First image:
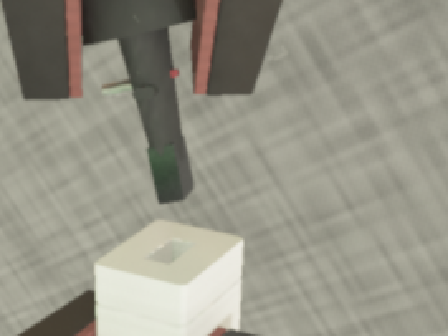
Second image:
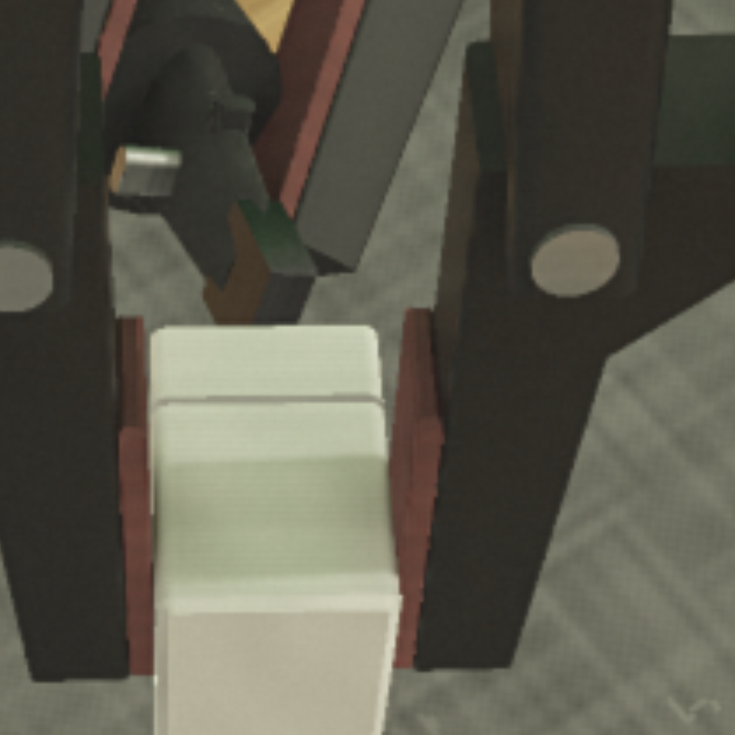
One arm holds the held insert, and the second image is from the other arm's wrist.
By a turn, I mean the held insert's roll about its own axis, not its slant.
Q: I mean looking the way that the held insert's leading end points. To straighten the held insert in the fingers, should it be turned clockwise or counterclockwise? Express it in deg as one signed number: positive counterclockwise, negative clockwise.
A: 16
